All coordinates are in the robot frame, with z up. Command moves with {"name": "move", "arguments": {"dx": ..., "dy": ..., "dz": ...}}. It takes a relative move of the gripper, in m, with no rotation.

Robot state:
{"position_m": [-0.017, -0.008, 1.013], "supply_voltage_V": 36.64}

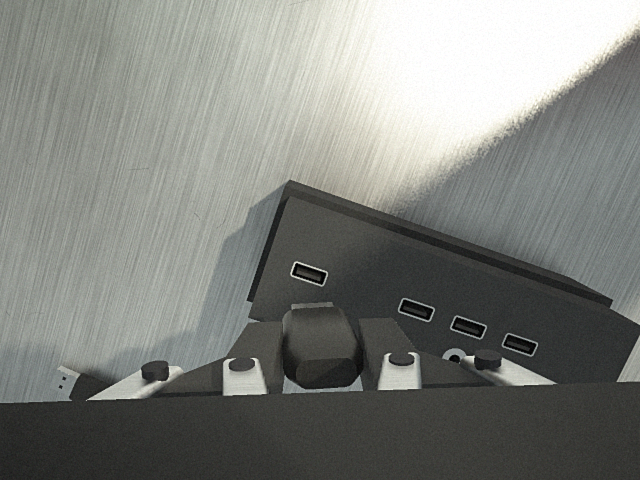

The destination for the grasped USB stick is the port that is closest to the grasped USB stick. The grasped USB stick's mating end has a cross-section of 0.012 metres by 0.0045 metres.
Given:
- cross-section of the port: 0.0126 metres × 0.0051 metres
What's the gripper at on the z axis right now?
1.013 m
